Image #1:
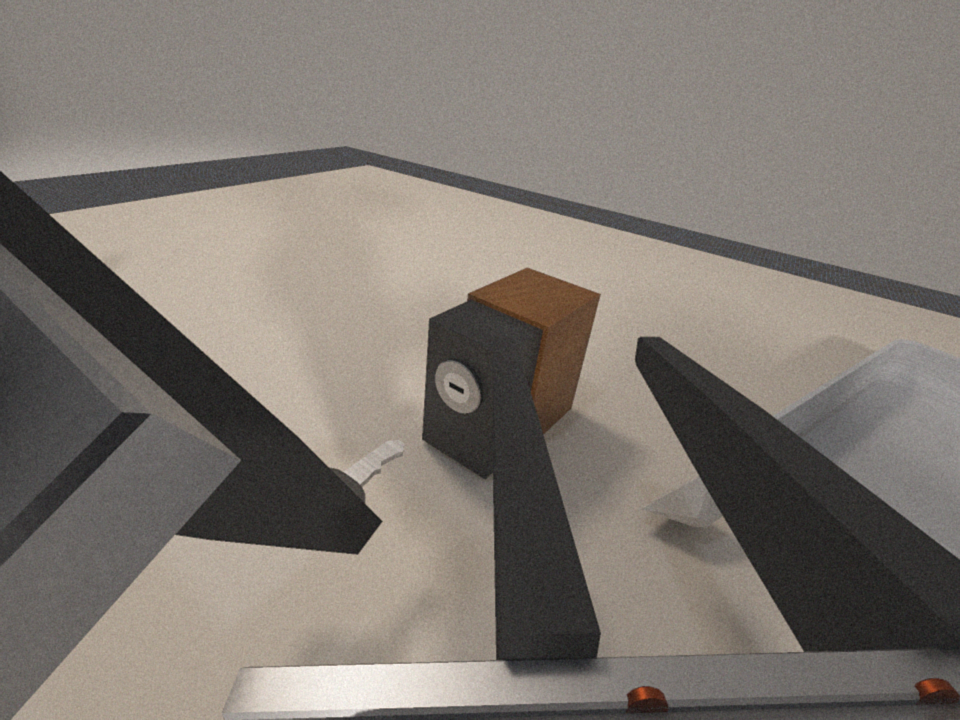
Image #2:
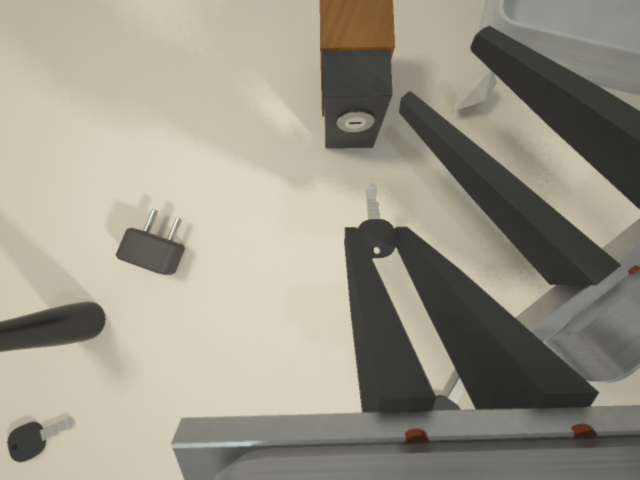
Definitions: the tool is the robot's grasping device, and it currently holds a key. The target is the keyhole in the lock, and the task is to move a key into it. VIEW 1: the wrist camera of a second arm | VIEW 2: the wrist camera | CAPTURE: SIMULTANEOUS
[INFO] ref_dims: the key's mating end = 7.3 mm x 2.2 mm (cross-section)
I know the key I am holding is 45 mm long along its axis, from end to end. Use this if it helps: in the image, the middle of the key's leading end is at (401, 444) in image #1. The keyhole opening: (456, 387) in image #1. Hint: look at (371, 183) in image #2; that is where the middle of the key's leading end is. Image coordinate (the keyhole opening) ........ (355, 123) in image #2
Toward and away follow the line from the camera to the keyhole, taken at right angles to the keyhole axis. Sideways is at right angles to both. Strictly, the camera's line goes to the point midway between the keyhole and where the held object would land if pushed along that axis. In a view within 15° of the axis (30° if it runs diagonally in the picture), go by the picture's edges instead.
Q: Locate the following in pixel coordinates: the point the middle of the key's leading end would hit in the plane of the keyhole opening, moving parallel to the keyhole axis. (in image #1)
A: (473, 394)

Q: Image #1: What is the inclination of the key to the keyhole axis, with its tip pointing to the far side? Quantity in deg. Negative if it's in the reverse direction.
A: 1

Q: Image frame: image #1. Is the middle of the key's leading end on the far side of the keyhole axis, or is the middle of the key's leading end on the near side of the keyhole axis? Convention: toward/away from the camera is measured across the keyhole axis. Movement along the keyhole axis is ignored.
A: near side

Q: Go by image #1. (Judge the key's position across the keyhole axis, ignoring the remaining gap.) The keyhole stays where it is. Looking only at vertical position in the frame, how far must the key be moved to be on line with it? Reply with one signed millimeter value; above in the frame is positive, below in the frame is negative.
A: +6.0 mm

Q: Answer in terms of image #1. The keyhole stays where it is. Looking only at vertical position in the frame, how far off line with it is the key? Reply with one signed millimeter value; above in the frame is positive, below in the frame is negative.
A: -6.0 mm

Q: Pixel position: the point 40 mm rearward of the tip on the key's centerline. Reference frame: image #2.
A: (376, 249)

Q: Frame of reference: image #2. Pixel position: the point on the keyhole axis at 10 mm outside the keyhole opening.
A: (355, 138)

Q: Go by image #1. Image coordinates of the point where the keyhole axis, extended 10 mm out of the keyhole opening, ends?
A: (440, 398)

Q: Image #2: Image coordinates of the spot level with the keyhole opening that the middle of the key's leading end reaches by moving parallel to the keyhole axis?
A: (369, 121)

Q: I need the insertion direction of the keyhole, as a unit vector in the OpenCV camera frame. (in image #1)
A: [0.60, -0.37, 0.71]

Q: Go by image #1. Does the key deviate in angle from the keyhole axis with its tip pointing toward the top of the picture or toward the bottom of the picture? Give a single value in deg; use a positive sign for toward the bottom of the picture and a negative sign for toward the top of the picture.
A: -2

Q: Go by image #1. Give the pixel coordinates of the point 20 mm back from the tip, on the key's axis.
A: (356, 477)

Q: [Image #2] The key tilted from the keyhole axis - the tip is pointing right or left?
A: left
